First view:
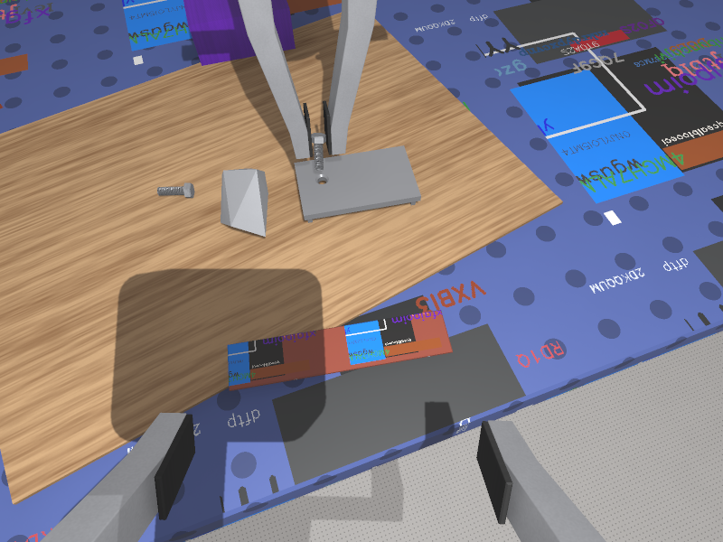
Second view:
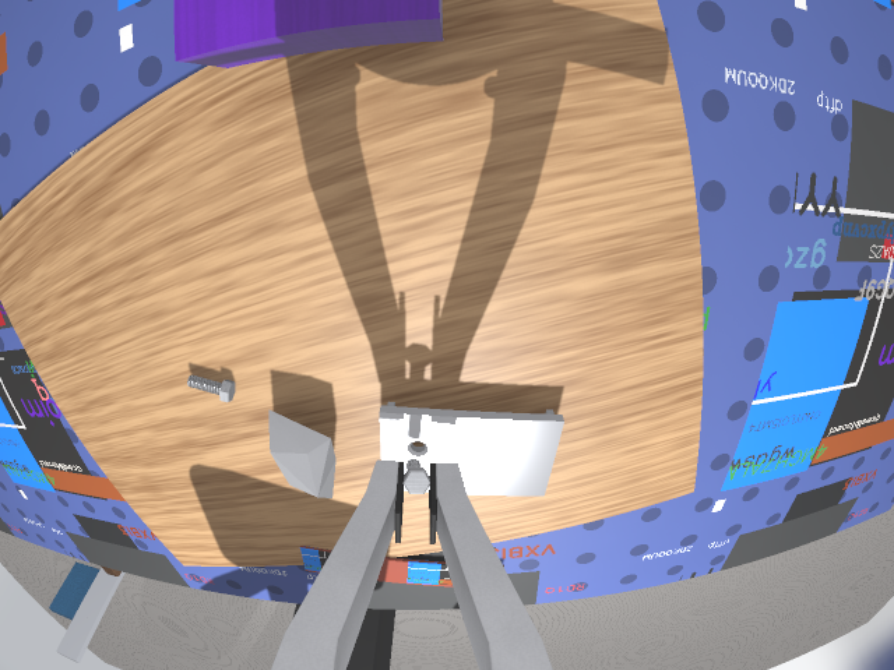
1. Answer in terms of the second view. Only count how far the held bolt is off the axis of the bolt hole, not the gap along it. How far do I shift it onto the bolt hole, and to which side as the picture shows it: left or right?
1.1 mm to the right
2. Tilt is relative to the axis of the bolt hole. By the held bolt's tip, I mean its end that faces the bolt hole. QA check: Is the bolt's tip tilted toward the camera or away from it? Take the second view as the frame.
The tip is tilted 27.4° away from the camera.
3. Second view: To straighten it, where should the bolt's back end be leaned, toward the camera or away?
It should be leaned away from the camera.
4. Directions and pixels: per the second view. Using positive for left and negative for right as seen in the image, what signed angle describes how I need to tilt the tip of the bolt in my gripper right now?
-5.2°
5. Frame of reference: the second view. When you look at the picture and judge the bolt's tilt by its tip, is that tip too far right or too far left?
The tip is too far left.
